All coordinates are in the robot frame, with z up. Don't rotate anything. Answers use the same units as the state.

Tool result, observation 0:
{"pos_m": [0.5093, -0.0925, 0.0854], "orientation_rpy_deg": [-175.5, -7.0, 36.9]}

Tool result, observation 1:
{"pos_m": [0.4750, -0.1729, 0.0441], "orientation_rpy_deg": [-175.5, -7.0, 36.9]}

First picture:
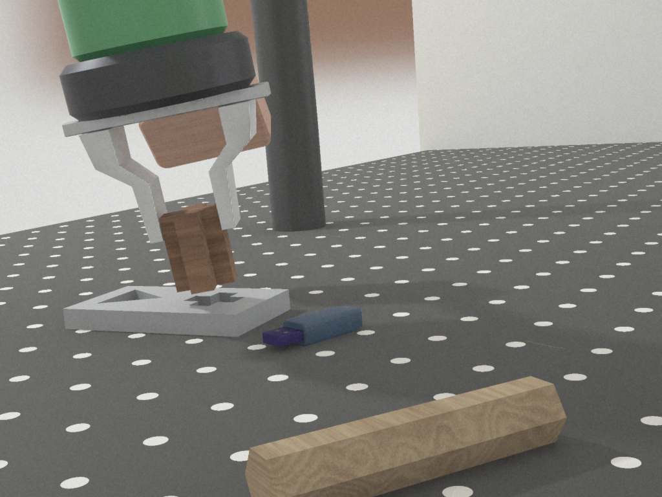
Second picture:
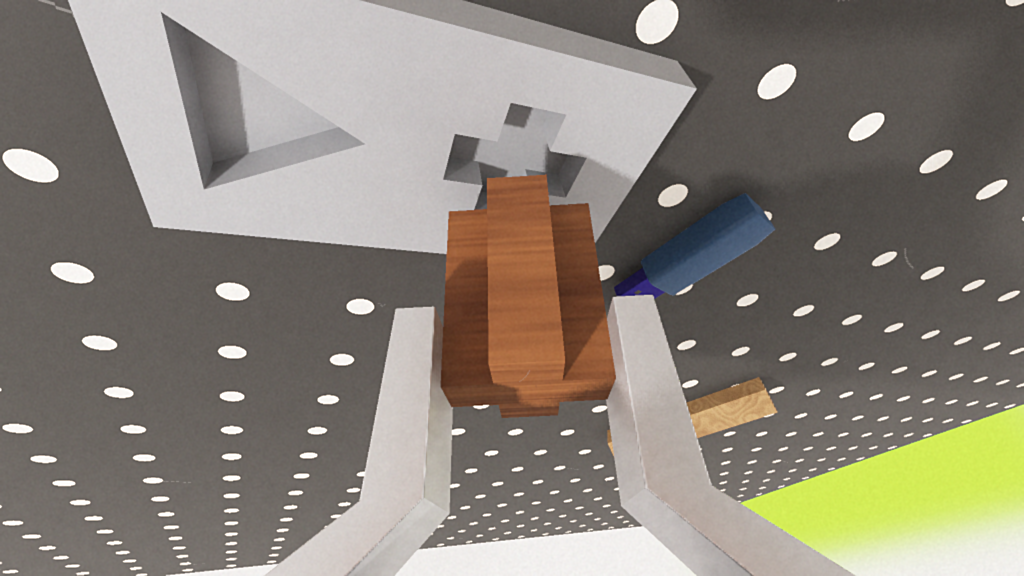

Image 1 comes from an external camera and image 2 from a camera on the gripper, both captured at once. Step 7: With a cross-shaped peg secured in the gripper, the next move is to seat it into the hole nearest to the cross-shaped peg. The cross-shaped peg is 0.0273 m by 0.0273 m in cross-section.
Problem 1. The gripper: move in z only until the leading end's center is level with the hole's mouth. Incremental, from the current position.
[0.0000, 0.0000, -0.0088]

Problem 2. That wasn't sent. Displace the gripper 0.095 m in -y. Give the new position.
[0.4750, -0.2679, 0.0441]
